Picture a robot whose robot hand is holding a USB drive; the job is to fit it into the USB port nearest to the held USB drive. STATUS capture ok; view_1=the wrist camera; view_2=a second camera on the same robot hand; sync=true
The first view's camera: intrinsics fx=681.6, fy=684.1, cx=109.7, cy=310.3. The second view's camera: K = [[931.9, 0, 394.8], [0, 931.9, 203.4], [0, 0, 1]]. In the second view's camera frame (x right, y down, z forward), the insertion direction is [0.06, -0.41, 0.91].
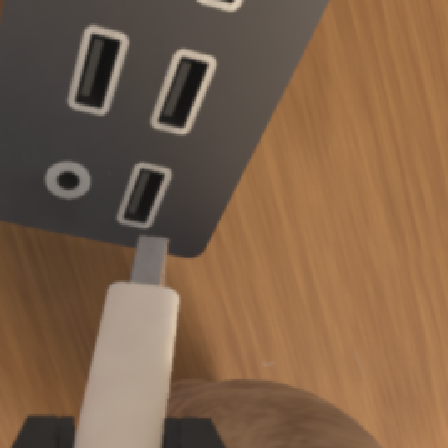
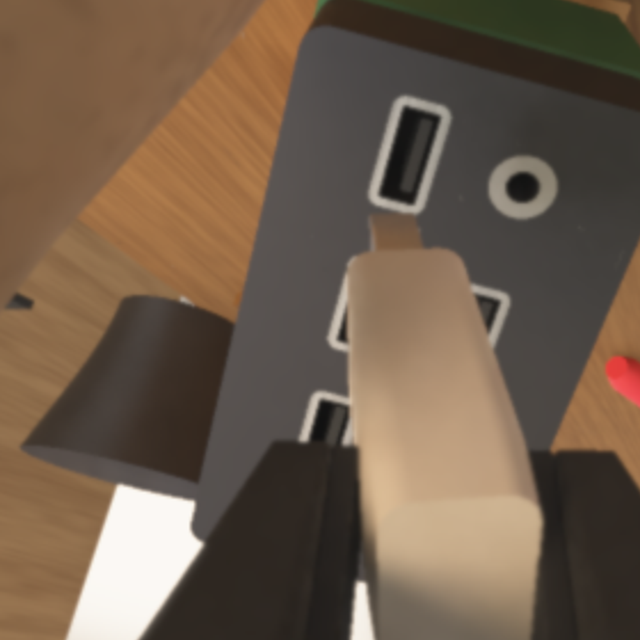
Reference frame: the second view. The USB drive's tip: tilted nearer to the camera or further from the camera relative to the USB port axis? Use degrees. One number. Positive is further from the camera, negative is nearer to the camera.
1

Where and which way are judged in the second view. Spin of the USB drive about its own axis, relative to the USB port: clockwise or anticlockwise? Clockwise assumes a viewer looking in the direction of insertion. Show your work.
Across its tip, its midline runs from [370, 267] to [414, 265]
Matched to the USB port, that would run from [370, 262] to [413, 270]
So it's rolled about 15° anticlockwise
=> Anticlockwise

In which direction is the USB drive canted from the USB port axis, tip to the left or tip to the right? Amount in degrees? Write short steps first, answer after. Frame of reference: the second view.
Tip at [392, 266]
30 mm back along its center line: [430, 462]
If it were straight, that would be at [367, 465]
The difference has a component of 62.7 px to the right
At about 14.01 px/mm, that's 62.7 / 14.01 = 4.5 mm
Its back end leans asin(4.5 / 30) = 9° that way, so its tip points to the left
=> 9 degrees left

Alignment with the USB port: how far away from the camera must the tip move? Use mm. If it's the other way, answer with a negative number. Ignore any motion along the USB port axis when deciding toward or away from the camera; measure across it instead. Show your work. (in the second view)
The second view: tip at [392, 266], USB port at [409, 156]
The first view: tip at [151, 263], USB port at [143, 196]
Let g be the gap along the axis, d the offset away from the second view's camera, and s the offset to the right in the second view
s ≈ -0.3 mm
In the second view it looks 11.1 mm out along the axis: 0.37 g + 0.93 d = 11.1
In the first view it looks 10.6 mm out along the axis: 0.63 g - 0.77 d - 0.13 s = 10.6
Solving: g = 21.1 mm, d = 3.5 mm
=> -3.5

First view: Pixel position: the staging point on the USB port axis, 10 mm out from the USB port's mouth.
[144, 233]

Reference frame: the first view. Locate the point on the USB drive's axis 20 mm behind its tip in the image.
[135, 362]

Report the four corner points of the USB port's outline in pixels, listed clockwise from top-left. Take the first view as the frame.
[140, 167], [166, 173], [146, 224], [121, 219]

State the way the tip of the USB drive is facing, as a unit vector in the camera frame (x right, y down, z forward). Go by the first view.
[0.16, -0.74, 0.65]

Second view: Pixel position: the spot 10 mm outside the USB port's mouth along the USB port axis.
[405, 190]

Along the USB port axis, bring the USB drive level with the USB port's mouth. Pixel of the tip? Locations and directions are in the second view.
[402, 183]

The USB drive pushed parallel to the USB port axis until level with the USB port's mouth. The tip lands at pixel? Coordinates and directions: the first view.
[148, 181]
